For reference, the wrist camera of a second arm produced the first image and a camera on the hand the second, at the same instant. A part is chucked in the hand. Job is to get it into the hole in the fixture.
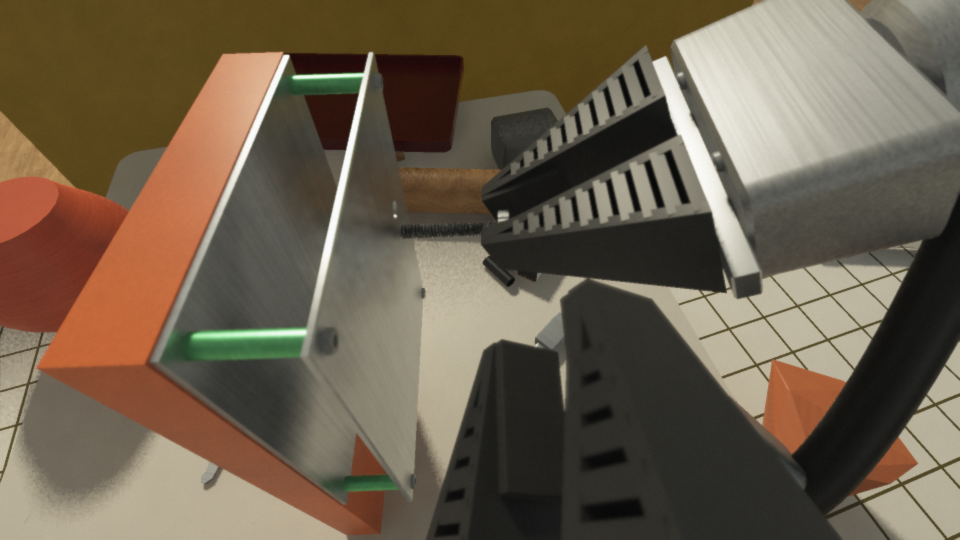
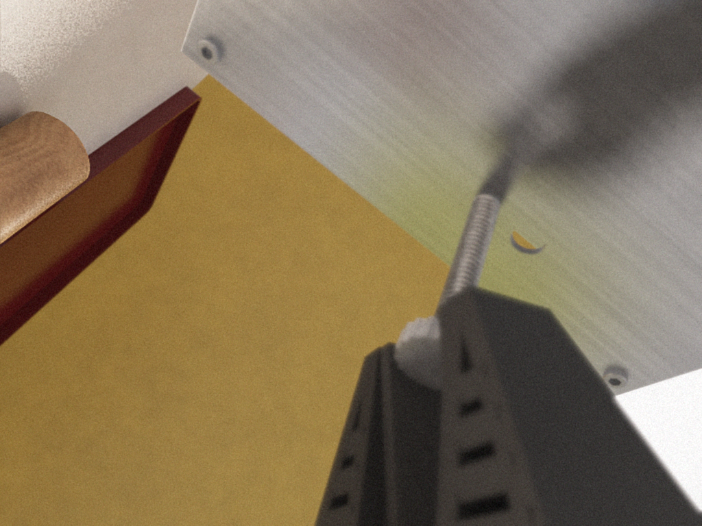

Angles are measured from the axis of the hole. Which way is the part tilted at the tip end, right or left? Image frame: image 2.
Left
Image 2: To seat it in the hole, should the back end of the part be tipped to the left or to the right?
left
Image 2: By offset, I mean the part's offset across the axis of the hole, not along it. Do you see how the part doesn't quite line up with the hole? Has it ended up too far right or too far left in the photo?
It's ended up too far left.
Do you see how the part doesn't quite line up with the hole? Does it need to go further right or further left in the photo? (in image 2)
It needs to go further right.
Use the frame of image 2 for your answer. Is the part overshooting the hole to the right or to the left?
left
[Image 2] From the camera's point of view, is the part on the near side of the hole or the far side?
The near side.
